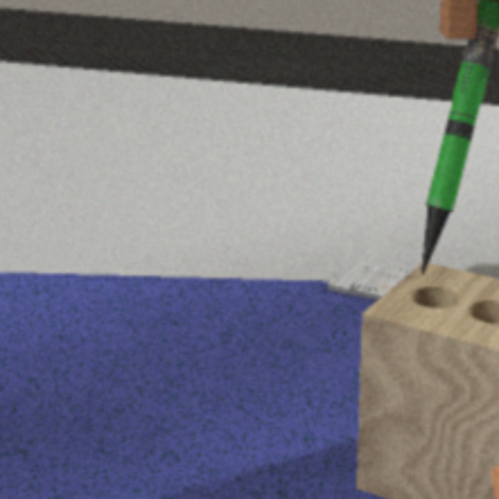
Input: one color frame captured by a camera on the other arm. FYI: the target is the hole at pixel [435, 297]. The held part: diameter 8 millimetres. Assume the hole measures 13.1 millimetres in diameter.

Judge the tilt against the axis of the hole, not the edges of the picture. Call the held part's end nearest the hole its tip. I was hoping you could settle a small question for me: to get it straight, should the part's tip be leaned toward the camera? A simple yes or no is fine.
No
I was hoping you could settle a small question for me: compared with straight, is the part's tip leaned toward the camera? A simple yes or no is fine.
Yes
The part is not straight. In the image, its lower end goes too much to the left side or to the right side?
left
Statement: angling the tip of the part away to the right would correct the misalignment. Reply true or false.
true
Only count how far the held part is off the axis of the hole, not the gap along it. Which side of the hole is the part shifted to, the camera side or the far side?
The far side, 12.6 mm.
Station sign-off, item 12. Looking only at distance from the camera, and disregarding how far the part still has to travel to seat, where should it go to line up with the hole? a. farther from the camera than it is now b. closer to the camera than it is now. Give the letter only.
b
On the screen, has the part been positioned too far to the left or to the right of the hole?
It has been positioned too far to the left.
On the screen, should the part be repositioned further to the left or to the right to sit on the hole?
It should be repositioned further to the right.
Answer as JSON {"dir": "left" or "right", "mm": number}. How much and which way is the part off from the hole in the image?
{"dir": "left", "mm": 3.9}
